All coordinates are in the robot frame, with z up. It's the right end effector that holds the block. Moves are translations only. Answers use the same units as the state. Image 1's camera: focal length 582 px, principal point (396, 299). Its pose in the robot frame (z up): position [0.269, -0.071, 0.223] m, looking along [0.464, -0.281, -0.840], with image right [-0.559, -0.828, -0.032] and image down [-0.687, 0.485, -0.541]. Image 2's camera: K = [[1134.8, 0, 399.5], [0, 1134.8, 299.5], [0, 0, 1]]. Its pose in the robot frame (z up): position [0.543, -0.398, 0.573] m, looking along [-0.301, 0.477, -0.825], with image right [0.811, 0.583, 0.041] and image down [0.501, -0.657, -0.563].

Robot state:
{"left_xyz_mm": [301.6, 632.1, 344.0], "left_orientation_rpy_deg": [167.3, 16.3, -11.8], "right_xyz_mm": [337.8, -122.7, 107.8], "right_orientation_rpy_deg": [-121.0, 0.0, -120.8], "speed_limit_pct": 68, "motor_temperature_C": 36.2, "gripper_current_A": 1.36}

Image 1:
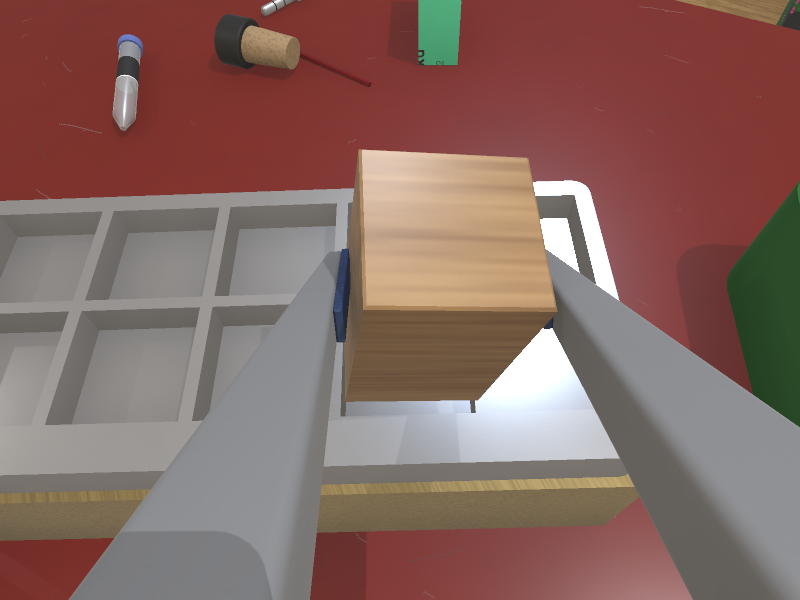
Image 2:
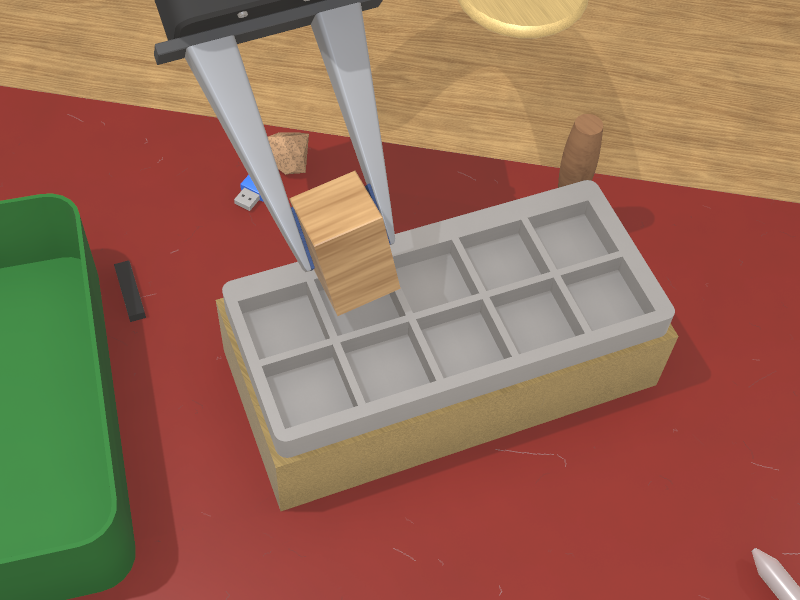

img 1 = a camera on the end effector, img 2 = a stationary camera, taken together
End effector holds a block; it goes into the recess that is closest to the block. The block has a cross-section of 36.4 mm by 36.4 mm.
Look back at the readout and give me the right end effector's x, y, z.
[337.8, -122.7, 107.8]

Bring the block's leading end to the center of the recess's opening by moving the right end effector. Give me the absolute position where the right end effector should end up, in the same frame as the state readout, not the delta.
[340.3, -123.4, 93.9]

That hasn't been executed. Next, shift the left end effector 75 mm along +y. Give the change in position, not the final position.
[0.0, 75.0, 0.0]
